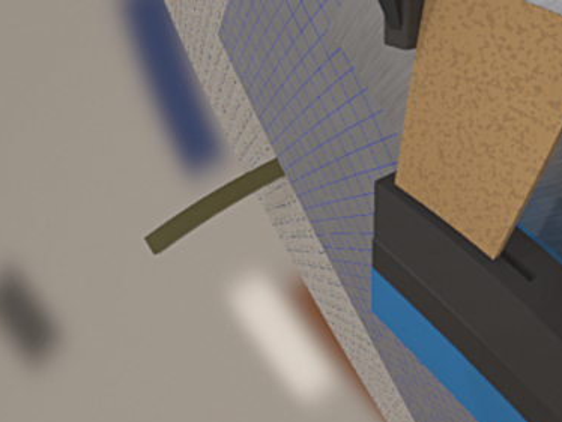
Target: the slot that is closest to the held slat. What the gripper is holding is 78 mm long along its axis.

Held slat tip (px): (444, 216)
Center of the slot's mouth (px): (484, 237)
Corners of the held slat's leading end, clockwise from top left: (394, 184), (401, 180), (499, 255), (493, 259)
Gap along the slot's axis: 8.0 mm
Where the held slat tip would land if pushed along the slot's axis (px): (440, 231)
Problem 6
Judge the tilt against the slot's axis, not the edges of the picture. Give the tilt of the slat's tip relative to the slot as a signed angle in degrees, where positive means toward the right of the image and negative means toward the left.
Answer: -2°
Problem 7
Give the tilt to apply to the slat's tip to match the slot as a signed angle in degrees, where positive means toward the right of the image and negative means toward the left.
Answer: +2°
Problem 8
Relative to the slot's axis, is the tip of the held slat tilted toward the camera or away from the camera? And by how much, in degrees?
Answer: Toward, 2°
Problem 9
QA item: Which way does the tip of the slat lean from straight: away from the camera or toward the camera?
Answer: The tip leans 2° toward the camera.
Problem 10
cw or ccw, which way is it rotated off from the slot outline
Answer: ccw
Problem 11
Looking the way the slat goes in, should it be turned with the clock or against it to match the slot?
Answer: With it
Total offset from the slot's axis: 16.9 mm
